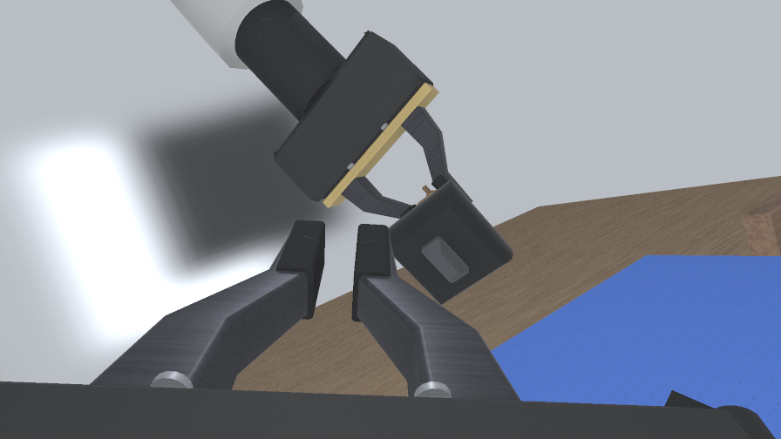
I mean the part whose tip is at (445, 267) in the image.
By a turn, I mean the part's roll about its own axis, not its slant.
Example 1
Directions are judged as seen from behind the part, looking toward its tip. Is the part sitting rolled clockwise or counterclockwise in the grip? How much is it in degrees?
7° counterclockwise

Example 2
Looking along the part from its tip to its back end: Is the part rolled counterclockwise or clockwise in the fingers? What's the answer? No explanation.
Clockwise

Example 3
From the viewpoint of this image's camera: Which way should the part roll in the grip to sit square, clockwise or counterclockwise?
Counterclockwise

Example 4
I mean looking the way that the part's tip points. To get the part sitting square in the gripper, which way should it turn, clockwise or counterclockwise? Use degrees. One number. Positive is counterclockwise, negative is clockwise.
-7
